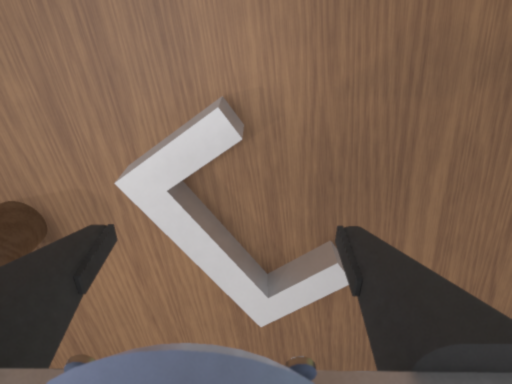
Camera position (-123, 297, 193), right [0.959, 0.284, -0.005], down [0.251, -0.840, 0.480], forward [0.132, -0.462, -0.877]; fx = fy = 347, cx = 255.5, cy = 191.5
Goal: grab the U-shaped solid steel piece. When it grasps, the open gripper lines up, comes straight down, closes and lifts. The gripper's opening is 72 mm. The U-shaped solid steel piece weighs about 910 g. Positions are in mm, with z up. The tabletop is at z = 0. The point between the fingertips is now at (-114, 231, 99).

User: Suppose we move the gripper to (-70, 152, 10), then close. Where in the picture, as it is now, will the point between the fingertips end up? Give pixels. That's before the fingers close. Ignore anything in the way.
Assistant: (271, 262)

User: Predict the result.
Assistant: A finger hits the U-shaped solid steel piece on the way in.
